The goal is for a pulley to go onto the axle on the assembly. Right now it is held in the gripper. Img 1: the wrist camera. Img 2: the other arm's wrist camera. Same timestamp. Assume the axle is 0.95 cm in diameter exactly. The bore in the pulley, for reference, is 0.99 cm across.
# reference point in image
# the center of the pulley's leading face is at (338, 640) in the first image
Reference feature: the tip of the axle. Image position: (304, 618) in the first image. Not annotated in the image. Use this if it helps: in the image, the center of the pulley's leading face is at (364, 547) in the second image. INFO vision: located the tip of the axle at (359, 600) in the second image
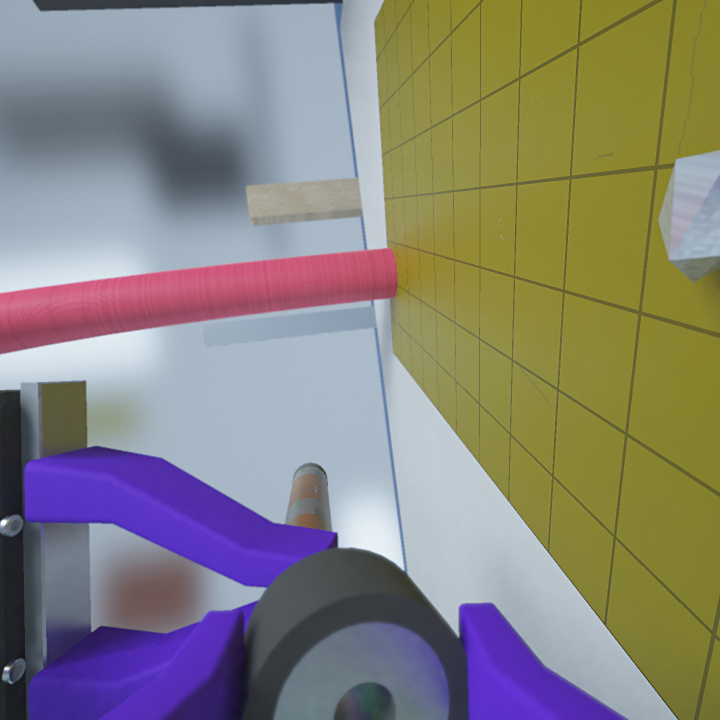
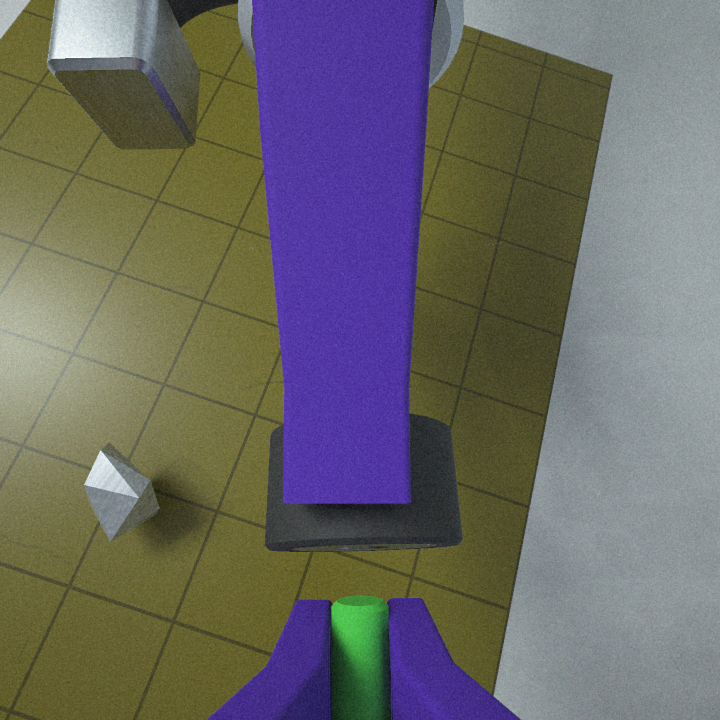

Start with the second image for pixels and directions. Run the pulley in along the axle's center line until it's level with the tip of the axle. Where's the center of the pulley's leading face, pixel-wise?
(364, 592)
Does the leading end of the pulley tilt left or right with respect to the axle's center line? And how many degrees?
Right, 1 deg
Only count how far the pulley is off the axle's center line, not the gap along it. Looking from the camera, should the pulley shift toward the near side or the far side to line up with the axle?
Near side
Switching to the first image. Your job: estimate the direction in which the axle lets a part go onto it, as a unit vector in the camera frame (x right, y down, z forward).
[-0.10, 0.01, 1.00]
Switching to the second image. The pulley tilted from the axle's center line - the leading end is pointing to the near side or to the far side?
Near side
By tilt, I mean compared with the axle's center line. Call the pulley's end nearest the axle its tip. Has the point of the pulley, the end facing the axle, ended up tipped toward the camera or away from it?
Toward the camera
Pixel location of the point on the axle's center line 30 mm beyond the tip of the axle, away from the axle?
(358, 421)
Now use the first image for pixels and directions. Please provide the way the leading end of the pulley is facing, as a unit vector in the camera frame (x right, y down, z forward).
[-0.24, 0.03, 0.97]
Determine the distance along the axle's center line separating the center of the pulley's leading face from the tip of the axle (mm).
7 mm
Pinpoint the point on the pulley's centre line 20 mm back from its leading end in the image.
(364, 712)
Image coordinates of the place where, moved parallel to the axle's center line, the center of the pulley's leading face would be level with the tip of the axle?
(336, 619)
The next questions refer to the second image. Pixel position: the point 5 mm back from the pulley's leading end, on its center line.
(363, 519)
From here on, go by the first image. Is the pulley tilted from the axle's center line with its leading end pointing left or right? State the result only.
Left
